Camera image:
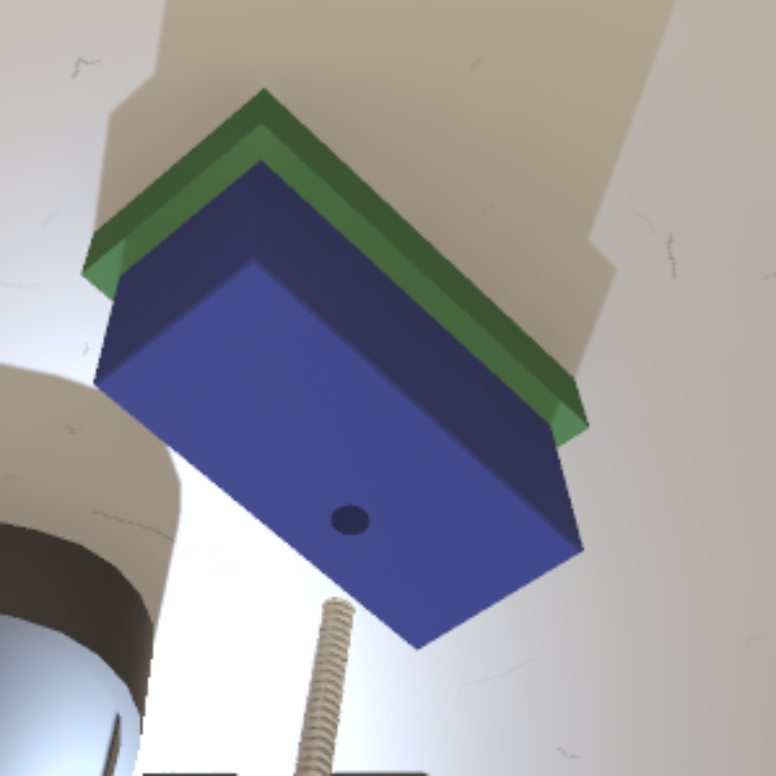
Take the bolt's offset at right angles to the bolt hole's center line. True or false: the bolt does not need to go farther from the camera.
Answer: False

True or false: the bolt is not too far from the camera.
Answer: True

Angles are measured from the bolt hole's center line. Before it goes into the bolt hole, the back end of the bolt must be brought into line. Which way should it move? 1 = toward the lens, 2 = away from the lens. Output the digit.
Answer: 1

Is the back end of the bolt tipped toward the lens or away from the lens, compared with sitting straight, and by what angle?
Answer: Away from the lens, 5°

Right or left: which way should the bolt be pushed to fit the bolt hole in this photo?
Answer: It should be pushed to the right.

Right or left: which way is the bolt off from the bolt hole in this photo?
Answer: It's off to the left.

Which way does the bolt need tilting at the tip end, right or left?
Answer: Left

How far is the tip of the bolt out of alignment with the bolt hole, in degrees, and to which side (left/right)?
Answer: 10 degrees, right
